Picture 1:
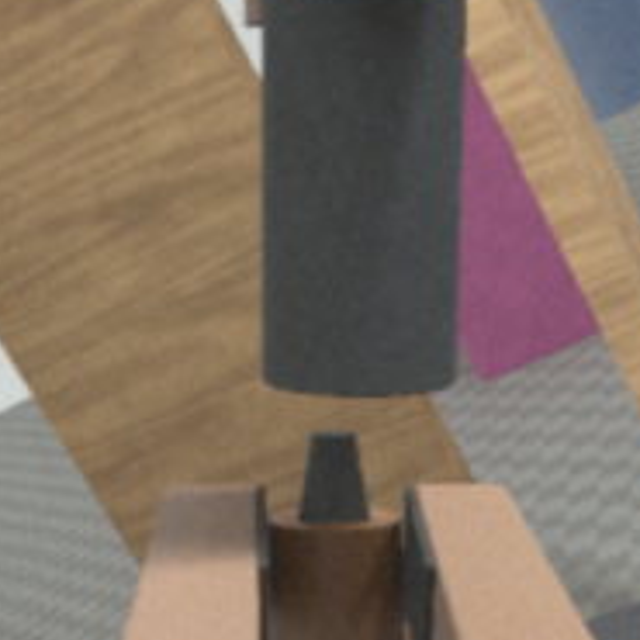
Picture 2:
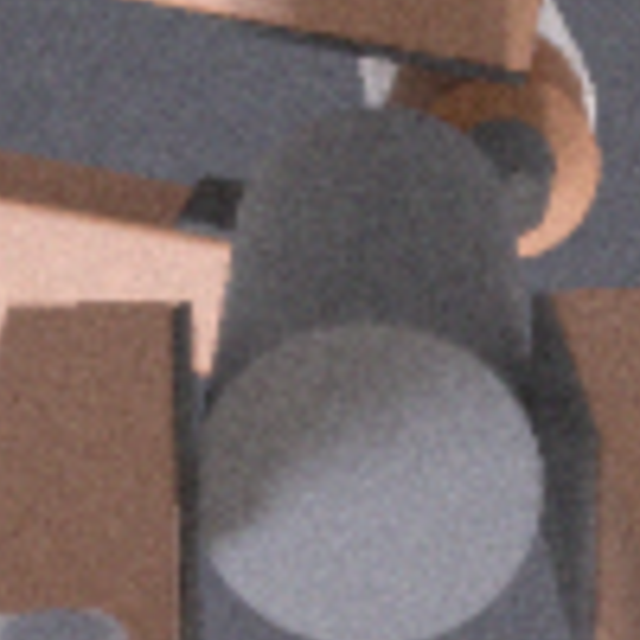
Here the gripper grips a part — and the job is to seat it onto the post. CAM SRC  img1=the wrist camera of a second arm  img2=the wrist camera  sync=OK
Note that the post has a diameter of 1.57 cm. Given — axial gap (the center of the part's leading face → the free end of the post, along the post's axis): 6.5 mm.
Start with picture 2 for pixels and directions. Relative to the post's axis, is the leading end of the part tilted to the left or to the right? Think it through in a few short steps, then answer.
Leading end at x=375, y=239
30 mm back along its center line: x=370, y=390
If it were straight, that would be at x=405, y=389
The difference has a component of 34.1 px to the left
At about 16.64 px/mm, that's 34.1 / 16.64 = 2.0 mm
Its tail end leans asin(2.0 / 30) = 4° that way, so its leading end points to the right
=> Right
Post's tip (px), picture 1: x=333, y=433
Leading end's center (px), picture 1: x=358, y=380
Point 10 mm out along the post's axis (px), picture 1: x=332, y=338
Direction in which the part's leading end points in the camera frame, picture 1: [0.00, 0.97, 0.25]
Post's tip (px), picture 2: x=515, y=205
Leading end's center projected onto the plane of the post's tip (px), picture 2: x=370, y=212
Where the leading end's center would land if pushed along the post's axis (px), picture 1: x=358, y=445
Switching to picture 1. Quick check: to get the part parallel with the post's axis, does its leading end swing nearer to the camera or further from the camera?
Nearer
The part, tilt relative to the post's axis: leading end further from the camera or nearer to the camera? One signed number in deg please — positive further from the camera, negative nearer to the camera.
4
